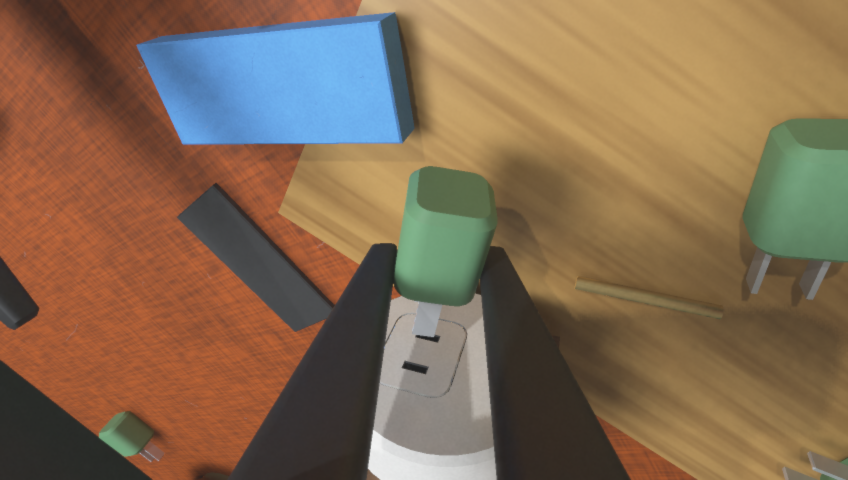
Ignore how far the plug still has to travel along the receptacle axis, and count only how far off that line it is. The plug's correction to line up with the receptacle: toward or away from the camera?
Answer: Toward

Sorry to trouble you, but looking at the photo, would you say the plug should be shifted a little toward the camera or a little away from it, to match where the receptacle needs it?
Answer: toward

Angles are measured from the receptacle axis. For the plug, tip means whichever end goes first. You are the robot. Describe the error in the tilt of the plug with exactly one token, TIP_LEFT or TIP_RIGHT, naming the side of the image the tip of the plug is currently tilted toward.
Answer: TIP_LEFT

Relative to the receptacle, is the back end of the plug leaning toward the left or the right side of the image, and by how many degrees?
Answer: Toward the right side, 9.2 degrees

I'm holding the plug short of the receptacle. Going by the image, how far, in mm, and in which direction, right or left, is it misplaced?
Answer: 1 mm, right

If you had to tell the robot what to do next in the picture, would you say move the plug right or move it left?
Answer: I'd say move it left.

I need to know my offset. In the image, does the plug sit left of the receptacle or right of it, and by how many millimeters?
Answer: Right of it, 1 mm

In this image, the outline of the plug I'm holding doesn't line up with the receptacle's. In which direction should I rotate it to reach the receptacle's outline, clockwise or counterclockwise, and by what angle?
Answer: Clockwise, 15.6°.

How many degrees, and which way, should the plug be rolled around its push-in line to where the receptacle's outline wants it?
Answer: 15.6° clockwise.

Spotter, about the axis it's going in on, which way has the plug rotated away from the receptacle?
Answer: Counterclockwise

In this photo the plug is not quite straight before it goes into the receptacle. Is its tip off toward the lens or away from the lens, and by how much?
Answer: Away from the lens, 2.1°
